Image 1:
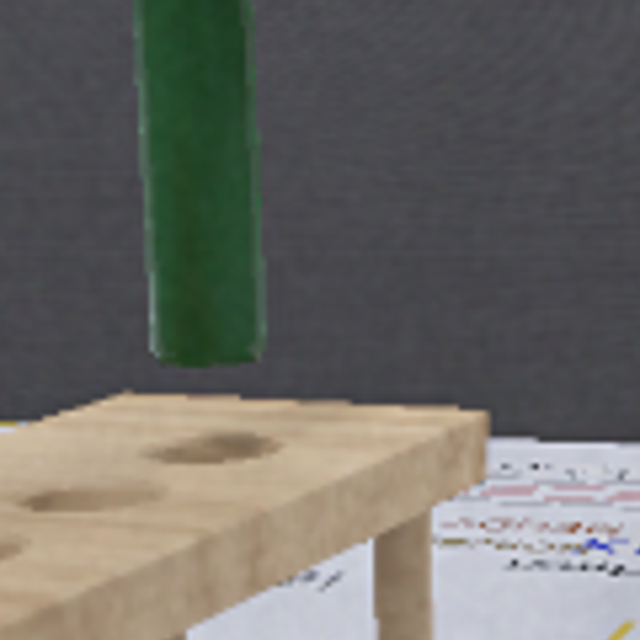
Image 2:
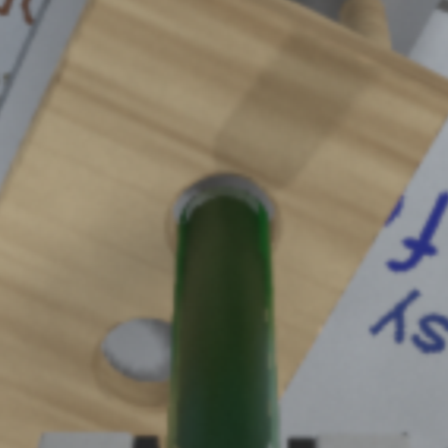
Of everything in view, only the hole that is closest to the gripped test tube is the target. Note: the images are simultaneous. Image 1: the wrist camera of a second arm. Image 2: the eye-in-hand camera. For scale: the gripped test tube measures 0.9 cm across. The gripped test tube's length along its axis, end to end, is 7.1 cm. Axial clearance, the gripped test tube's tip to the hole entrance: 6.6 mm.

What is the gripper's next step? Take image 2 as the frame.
Move the gripped test tube 3.2 mm away from the camera. Then push it straight in.
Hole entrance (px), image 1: (210, 448)
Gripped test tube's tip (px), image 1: (209, 359)
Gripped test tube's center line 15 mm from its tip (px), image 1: (200, 164)
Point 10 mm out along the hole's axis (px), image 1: (203, 321)
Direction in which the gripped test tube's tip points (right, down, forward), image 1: [0.04, 0.96, 0.28]
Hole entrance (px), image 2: (223, 227)
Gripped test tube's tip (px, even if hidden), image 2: (224, 226)
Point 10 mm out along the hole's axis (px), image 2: (222, 272)
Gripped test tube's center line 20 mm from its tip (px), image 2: (223, 322)
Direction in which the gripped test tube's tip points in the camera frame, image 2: [0.04, -0.58, 0.81]
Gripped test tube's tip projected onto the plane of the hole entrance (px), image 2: (224, 197)
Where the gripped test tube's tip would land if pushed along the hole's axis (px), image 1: (214, 441)
